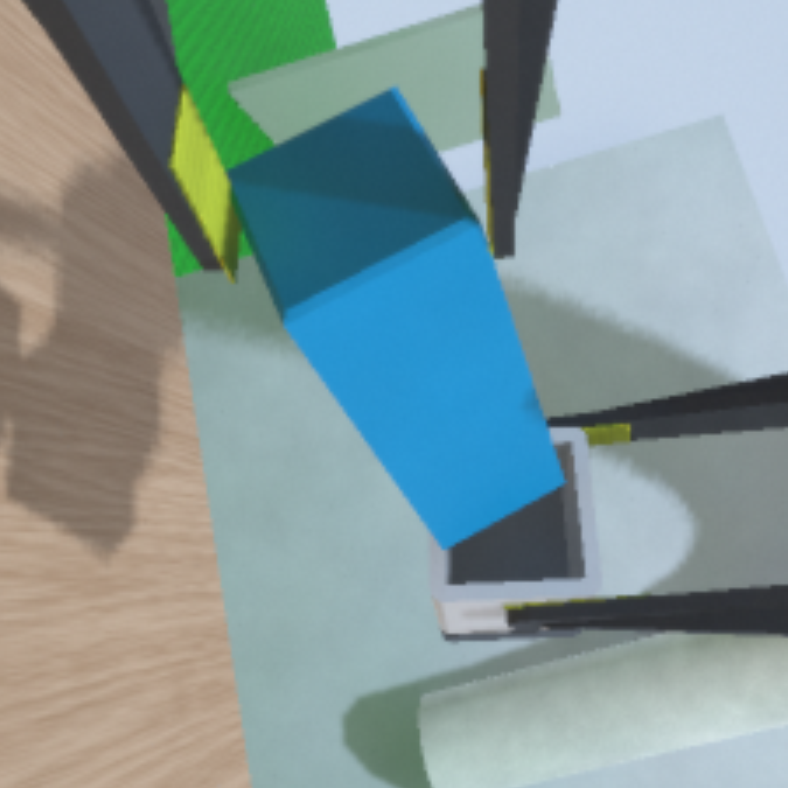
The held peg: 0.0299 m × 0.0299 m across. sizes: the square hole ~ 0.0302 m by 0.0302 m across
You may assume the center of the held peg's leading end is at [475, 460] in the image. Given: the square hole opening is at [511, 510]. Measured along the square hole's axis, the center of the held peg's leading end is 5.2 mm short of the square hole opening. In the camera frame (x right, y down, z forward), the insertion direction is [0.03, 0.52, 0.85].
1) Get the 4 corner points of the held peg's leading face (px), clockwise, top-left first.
[397, 438], [502, 382], [558, 483], [447, 544]

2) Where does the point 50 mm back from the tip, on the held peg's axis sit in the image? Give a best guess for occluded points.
[427, 363]

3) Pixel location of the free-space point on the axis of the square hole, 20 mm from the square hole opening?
[512, 485]

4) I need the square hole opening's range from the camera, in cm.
24.1 cm

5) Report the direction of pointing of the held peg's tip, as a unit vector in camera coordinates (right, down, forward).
[0.20, 0.56, 0.80]

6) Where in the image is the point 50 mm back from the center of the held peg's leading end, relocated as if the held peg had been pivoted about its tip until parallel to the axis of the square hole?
[471, 377]

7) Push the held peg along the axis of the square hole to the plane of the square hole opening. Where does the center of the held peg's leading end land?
[476, 467]

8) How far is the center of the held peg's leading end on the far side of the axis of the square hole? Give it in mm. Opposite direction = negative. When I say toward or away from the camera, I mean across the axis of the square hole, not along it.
9.8

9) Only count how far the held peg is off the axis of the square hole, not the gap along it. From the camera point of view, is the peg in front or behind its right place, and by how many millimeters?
Behind, 9.8 mm

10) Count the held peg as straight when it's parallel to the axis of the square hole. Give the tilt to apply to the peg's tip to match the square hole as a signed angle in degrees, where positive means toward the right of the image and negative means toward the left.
-10°

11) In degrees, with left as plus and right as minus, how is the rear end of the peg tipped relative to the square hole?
+10°

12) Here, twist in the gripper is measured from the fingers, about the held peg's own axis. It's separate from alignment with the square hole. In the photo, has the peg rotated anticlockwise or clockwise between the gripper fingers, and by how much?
It has rotated 24° anticlockwise between the fingers.

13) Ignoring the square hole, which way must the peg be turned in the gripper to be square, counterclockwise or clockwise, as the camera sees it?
It must be turned clockwise in the gripper.

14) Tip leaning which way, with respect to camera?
Toward the camera.

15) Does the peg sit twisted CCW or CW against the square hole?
It sits twisted 24° CCW.

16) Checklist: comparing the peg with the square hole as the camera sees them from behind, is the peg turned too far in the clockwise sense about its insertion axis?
No
